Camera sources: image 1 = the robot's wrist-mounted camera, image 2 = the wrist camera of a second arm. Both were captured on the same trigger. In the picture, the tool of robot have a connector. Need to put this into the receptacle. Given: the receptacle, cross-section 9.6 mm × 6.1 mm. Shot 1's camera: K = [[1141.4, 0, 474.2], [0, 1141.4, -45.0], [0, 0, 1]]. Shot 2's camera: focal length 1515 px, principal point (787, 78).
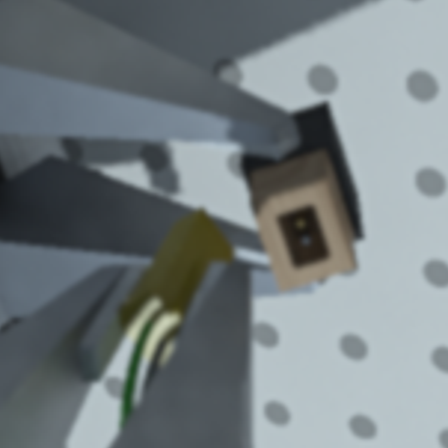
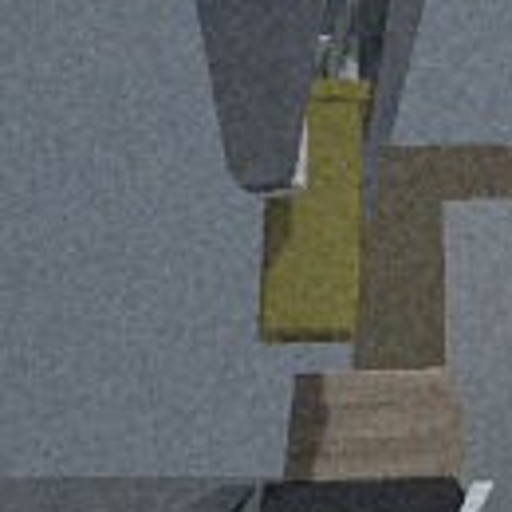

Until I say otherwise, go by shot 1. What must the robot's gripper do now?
Swing the connector's tail end 9 degrees right, pivoting on its tip. Turn it 17 degrees clockwise, as seen from its tail end. Move the connector 14 mm right. Then guide it straight in.
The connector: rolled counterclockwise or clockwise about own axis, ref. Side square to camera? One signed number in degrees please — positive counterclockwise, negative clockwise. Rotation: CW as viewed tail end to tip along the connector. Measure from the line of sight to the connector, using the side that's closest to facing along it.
-30
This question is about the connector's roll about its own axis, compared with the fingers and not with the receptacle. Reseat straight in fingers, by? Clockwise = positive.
+32°
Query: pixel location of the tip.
(205, 237)
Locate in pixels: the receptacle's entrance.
(303, 237)
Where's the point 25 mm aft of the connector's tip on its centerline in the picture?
(158, 328)
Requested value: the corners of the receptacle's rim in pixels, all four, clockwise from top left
(274, 215), (314, 202), (332, 258), (293, 270)
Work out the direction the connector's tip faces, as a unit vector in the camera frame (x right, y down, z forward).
[0.01, -0.22, 0.97]
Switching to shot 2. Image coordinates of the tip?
(307, 338)
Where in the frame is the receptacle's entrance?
(383, 389)
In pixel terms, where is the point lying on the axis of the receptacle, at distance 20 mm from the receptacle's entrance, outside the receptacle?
(397, 217)
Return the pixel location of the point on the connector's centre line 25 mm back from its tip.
(313, 100)
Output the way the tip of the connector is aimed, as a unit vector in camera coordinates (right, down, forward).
[0.08, 0.93, -0.35]
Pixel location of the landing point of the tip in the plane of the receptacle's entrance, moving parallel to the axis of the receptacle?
(306, 345)
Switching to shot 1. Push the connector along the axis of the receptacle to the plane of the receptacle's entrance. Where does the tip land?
(205, 235)
